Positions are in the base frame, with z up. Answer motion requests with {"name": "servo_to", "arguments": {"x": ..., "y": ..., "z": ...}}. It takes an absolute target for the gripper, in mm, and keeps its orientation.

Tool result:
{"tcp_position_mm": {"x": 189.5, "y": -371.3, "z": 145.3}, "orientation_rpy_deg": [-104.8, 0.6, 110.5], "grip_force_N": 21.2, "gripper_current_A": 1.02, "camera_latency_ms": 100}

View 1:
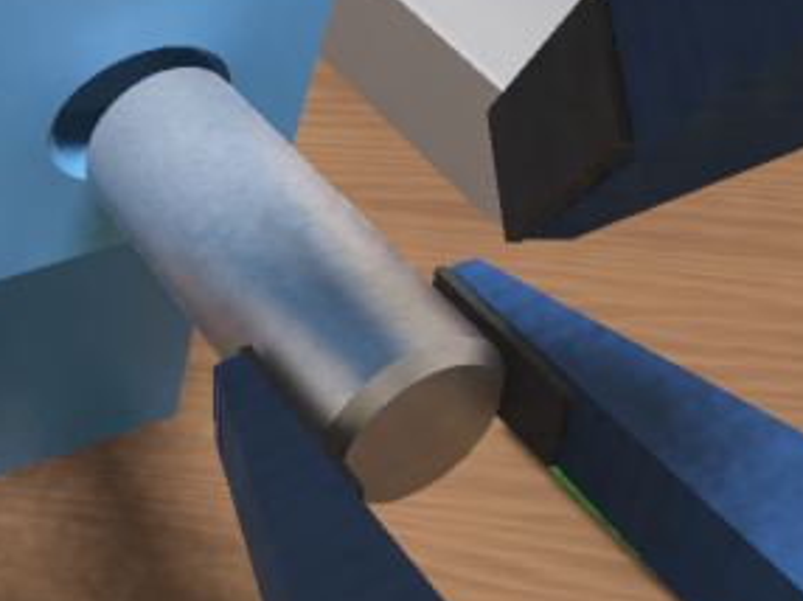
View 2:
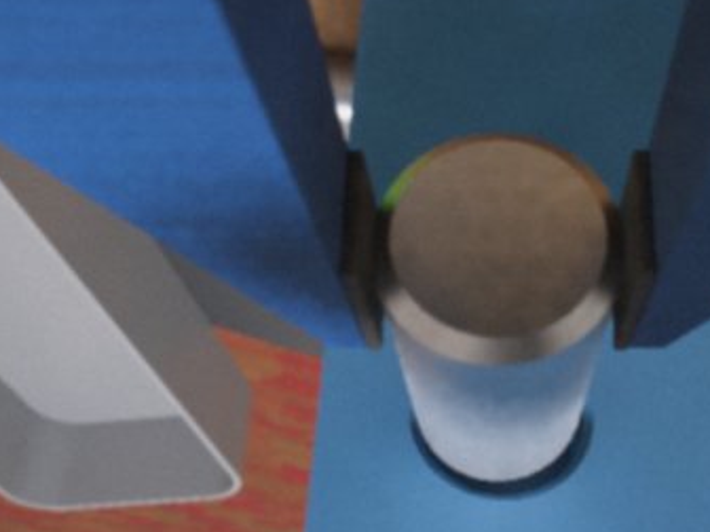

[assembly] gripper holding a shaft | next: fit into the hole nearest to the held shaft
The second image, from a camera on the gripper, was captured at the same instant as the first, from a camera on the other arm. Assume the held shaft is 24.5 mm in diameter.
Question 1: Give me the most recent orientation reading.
[-104.8, 0.6, 110.5]

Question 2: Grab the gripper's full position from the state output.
{"x": 189.5, "y": -371.3, "z": 145.3}
